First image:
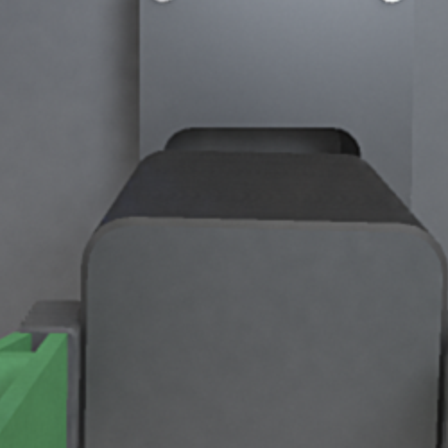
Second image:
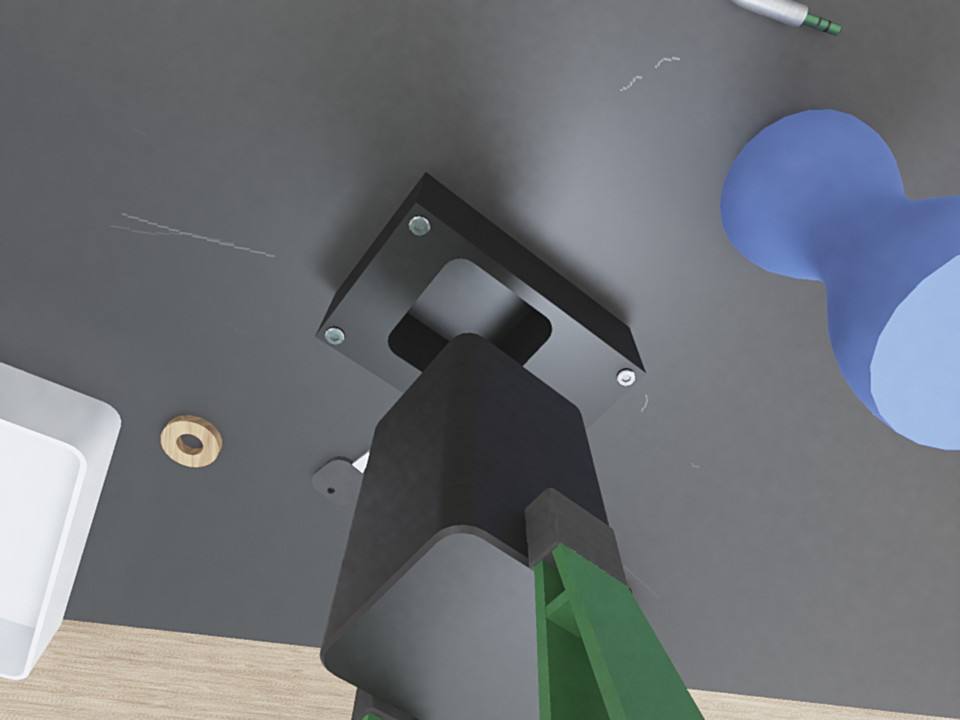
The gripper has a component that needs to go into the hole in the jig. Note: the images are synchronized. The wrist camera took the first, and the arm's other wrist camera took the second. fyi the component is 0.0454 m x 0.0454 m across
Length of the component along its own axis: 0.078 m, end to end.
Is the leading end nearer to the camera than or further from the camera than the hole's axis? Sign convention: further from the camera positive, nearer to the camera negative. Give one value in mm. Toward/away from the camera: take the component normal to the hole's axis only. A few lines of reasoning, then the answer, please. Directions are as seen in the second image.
Leading end at (477, 425), hole at (469, 336)
Gap along the axis ≈ 61.4 mm
Pushed straight in, it lands at (481, 325)
Its miss has a component of 11.4 px nearer to the camera
Scale that way ≈ 2.44 px/mm
Offset = 11.4 / 2.44 = 4.7 mm
Answer: -4.7
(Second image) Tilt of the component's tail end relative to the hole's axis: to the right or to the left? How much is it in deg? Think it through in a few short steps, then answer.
Leading end at (477, 425)
50 mm back along its center line: (477, 547)
If it were straight, that would be at (473, 557)
The difference has a component of 3.6 px to the right
At about 4.52 px/mm, that's 3.6 / 4.52 = 0.8 mm
Its tail end leans asin(0.8 / 50) = 1° that way, so its leading end points to the left
Answer: 1° right
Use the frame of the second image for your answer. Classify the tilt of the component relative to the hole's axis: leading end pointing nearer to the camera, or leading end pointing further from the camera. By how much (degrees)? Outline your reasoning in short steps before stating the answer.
Leading end at (477, 425)
50 mm back along its center line: (477, 547)
If it were straight, that would be at (473, 557)
The difference has a component of 9.3 px nearer to the camera
At about 3.27 px/mm, that's 9.3 / 3.27 = 2.8 mm
Its tail end leans asin(2.8 / 50) = 3° that way, so its leading end points further from the camera
Answer: 3° further
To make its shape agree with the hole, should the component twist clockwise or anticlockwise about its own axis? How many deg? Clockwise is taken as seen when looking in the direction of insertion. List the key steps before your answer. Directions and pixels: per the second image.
Across its leading end, its midline runs from (416, 382) to (535, 464)
Matched to the hole, that would run from (415, 383) to (536, 463)
So it's rolled about 1° clockwise
Answer: 1° anticlockwise
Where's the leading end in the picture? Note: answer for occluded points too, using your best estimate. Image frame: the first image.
(253, 272)
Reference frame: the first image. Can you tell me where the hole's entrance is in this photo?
(262, 226)
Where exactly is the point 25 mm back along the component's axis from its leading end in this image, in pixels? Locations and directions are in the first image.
(255, 303)
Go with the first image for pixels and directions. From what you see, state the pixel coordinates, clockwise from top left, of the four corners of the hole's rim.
(162, 127), (361, 127), (359, 323), (162, 325)
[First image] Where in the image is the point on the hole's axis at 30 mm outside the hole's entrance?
(272, 247)
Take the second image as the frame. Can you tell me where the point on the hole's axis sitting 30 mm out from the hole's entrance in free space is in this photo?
(466, 379)
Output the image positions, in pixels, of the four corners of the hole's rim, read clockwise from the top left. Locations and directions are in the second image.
(456, 250), (560, 326), (480, 410), (380, 344)
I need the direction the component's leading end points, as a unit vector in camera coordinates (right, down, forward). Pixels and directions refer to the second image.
[0.00, -0.46, 0.89]
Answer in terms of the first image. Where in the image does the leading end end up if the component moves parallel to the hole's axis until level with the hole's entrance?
(235, 223)
